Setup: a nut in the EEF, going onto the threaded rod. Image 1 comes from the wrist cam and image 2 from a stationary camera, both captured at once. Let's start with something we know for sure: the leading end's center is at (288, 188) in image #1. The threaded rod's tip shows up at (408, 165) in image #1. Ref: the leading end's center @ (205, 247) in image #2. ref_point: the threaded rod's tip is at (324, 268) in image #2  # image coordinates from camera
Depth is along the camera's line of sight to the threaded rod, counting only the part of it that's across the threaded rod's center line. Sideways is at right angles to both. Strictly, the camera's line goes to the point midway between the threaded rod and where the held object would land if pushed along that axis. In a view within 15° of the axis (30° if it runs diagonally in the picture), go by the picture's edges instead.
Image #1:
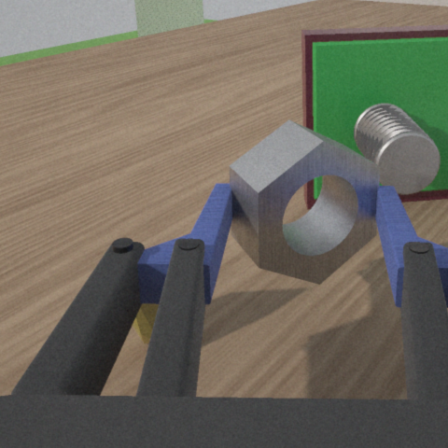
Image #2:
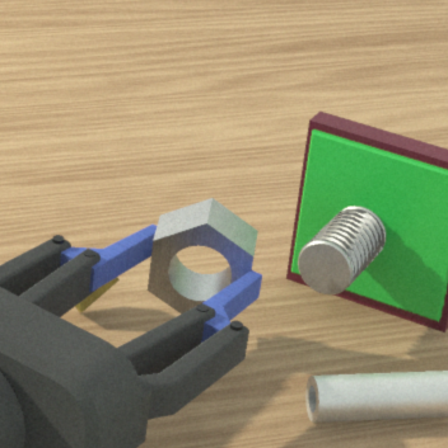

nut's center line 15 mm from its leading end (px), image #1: (312, 207)
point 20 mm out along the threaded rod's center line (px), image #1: (427, 189)
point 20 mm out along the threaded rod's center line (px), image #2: (303, 290)
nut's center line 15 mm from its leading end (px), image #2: (201, 266)
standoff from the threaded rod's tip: 17.6 mm
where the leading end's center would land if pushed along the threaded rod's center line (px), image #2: (225, 229)
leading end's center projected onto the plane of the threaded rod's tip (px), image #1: (282, 165)
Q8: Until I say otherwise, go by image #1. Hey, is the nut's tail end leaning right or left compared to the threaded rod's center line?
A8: right
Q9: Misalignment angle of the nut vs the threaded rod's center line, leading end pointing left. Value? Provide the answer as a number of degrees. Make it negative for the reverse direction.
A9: 19
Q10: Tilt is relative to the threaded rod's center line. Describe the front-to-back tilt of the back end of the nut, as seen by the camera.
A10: Leaning away from the camera
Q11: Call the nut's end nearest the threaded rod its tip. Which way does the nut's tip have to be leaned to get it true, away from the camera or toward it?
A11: Away
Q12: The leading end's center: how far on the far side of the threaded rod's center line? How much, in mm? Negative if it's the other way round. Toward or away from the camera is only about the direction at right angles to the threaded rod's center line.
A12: -21.1
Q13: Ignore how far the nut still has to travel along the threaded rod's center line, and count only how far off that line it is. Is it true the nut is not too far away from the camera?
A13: Yes
